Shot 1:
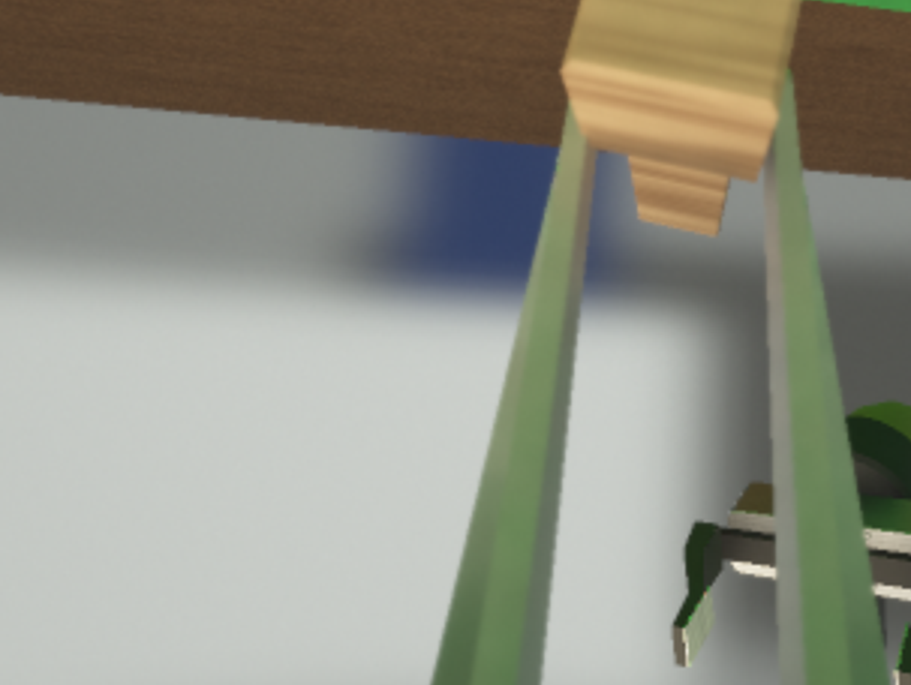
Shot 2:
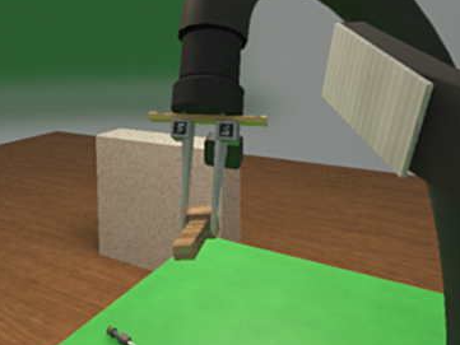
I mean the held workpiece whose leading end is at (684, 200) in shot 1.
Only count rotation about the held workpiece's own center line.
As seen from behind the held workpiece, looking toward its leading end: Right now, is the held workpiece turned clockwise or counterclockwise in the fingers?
clockwise
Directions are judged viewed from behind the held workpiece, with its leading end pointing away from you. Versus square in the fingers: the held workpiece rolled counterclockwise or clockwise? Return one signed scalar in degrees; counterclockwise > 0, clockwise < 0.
-11
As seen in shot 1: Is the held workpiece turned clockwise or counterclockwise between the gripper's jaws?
clockwise
